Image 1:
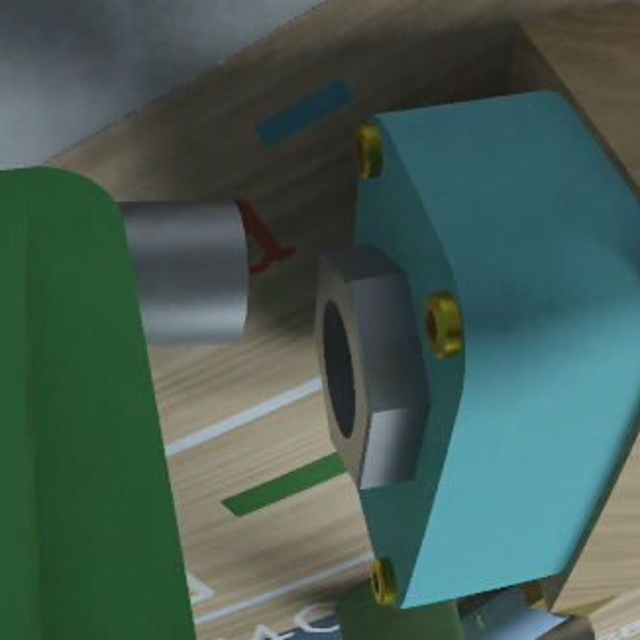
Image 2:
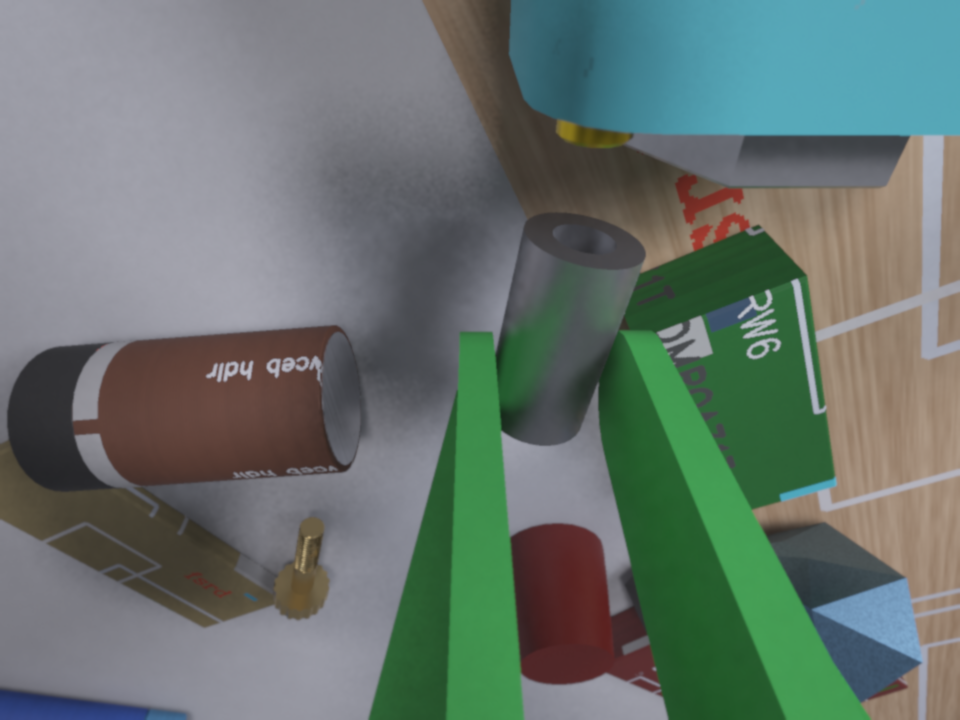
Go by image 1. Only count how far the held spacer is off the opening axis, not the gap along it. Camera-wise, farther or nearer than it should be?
Nearer
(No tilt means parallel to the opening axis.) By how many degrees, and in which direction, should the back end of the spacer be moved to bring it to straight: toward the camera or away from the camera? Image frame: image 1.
7°, away from the camera
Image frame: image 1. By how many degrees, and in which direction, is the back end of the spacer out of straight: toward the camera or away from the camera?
7°, toward the camera
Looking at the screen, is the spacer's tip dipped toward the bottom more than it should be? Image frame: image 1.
Yes
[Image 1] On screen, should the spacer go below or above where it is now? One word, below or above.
below
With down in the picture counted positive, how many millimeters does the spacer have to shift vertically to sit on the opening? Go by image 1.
12 mm
